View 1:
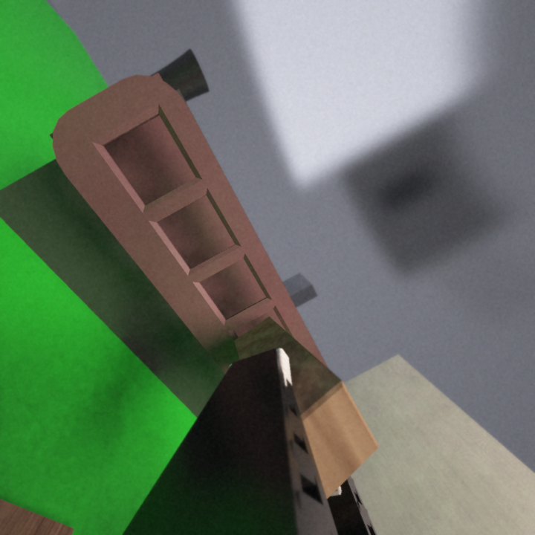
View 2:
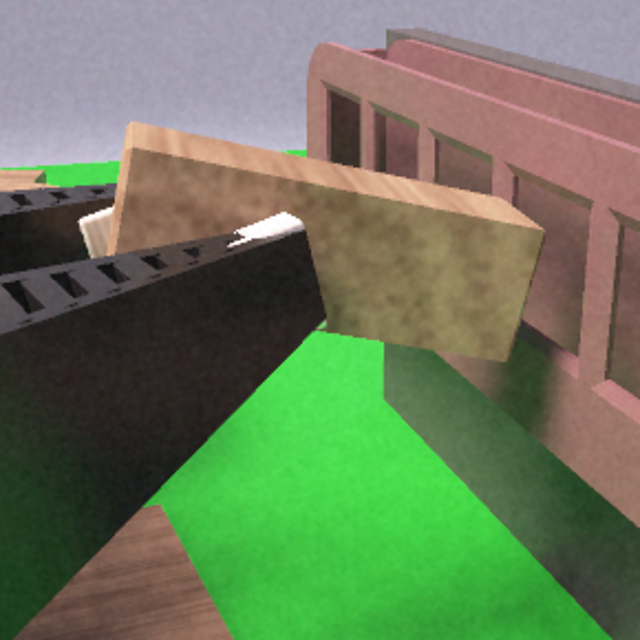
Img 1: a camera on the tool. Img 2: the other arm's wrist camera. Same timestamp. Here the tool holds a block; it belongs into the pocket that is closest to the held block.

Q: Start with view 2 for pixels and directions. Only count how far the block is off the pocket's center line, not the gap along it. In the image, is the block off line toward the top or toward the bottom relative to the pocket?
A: Toward the bottom
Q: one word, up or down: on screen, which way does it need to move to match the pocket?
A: up
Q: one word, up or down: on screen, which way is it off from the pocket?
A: down
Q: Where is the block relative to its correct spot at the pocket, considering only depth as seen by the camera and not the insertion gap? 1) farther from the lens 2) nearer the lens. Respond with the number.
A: 1
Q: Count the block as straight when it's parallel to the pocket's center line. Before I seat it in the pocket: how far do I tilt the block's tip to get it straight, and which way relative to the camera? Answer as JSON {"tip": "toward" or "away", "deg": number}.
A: {"tip": "away", "deg": 4.7}
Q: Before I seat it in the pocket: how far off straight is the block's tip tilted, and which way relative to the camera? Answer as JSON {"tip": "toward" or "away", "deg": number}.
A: {"tip": "toward", "deg": 4.7}
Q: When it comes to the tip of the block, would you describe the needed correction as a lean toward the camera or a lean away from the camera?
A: Away
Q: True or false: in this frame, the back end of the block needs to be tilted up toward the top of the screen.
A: False
